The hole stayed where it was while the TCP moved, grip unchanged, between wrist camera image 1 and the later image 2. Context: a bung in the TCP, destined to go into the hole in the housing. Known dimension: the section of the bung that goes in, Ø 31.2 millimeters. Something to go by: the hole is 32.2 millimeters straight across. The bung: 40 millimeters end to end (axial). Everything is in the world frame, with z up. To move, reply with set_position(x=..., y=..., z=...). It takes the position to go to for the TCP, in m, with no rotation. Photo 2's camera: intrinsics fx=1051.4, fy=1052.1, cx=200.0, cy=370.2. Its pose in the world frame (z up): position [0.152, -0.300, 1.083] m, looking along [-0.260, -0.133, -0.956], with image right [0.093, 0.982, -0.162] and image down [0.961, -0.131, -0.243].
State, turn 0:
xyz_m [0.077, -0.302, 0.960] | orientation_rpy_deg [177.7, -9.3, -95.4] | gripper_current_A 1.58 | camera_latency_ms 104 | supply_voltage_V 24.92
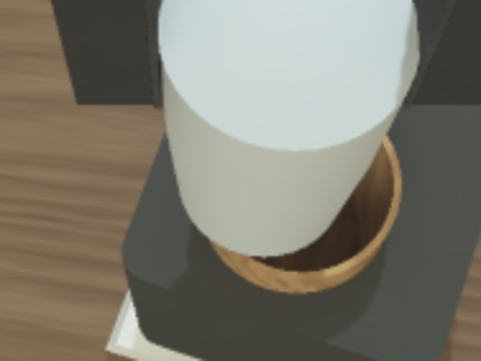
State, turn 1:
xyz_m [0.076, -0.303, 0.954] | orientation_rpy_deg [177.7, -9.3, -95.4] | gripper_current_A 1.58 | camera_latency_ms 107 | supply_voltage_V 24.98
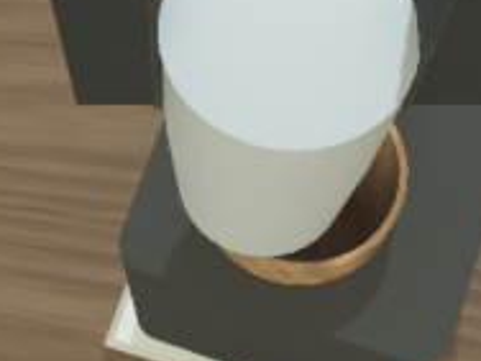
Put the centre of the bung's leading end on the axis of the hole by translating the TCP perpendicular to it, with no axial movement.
set_position(x=0.073, y=-0.296, z=0.953)
